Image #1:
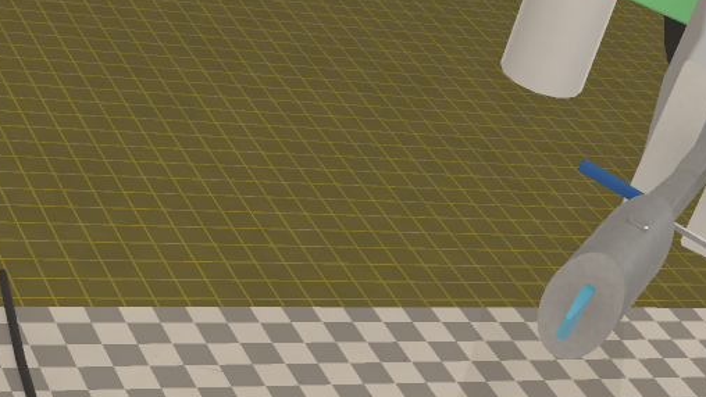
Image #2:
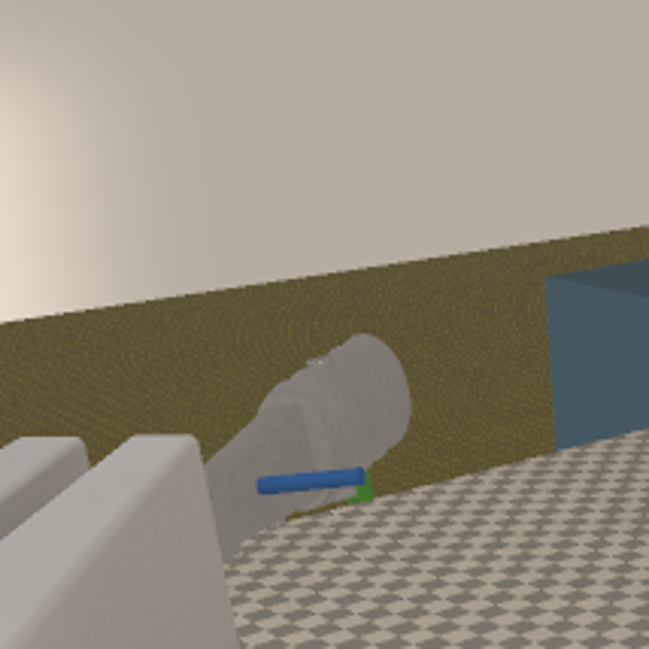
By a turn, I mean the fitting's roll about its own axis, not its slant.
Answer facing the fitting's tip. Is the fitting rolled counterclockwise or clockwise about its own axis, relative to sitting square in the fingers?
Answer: Clockwise

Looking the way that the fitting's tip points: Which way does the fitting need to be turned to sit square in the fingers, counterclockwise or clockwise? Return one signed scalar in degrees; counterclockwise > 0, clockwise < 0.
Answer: -5.1

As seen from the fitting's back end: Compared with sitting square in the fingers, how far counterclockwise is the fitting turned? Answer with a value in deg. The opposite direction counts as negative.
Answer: +5.1

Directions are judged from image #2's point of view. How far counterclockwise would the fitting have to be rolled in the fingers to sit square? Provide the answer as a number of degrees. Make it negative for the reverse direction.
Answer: -5.1
